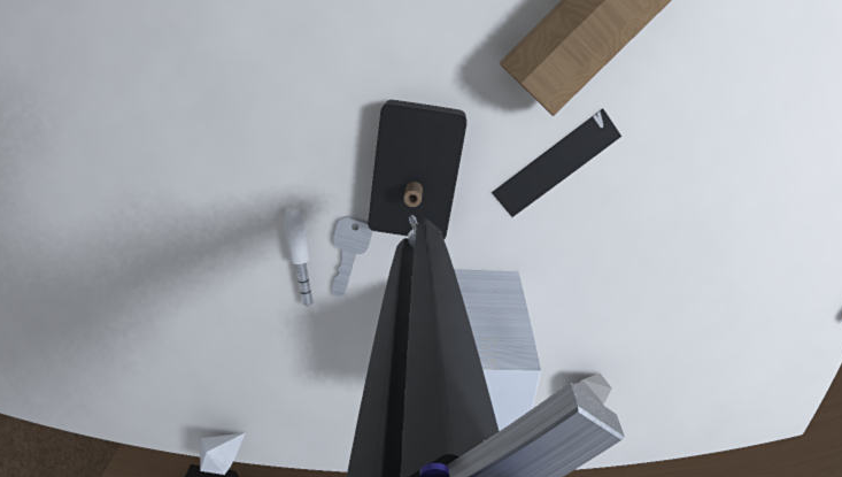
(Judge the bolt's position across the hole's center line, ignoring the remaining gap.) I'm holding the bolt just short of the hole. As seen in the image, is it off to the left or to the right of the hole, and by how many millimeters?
To the right, 1.4 mm
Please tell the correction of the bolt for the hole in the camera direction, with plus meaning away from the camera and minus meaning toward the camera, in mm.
+2.4 mm
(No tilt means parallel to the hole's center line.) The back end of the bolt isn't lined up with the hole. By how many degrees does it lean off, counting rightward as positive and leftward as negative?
+11°
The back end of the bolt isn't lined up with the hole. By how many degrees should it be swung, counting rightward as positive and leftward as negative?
-11°
